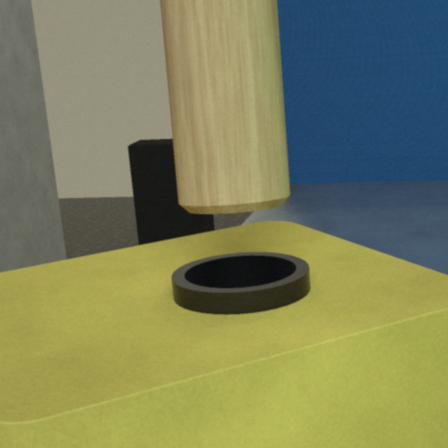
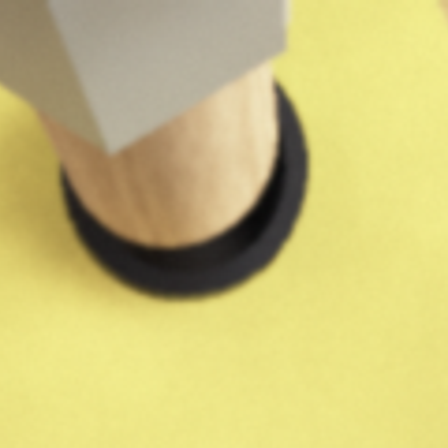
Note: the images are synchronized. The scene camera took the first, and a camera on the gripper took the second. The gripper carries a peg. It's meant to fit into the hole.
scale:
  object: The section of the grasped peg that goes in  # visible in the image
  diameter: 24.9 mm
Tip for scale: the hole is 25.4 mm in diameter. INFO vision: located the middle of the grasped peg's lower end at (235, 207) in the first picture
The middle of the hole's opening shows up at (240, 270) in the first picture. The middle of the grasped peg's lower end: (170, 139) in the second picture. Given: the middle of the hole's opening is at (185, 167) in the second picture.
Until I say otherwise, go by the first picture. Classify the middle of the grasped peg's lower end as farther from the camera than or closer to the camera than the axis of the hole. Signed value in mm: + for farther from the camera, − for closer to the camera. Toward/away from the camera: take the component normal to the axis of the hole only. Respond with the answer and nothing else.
2.5
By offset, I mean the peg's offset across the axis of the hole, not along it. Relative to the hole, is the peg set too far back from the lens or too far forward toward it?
Too far back from the lens, 2.5 mm.
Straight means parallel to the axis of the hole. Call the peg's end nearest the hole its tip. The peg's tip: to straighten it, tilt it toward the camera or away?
Away, by 6°.
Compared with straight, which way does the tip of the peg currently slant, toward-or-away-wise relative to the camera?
Toward the camera
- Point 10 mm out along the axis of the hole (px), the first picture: (236, 227)
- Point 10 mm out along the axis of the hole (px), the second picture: (189, 147)
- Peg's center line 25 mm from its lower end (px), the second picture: (153, 81)
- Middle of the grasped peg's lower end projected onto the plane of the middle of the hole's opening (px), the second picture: (165, 167)
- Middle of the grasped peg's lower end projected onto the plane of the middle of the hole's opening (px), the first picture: (240, 267)
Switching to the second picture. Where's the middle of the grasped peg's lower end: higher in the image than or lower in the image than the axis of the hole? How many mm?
0.1 mm lower
